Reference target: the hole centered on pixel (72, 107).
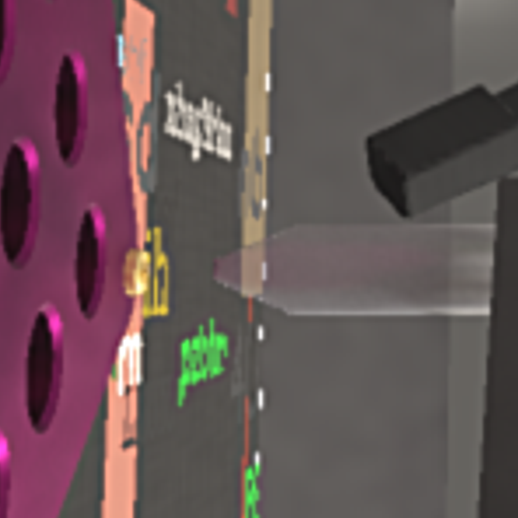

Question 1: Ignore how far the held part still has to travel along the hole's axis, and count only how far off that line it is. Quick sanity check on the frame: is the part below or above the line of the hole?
Below

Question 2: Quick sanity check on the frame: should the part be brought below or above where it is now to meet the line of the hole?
Above

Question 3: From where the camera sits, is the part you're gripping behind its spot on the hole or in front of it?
Behind

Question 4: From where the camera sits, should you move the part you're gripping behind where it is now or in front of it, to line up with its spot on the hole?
In front

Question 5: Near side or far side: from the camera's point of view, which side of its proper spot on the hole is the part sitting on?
Far side
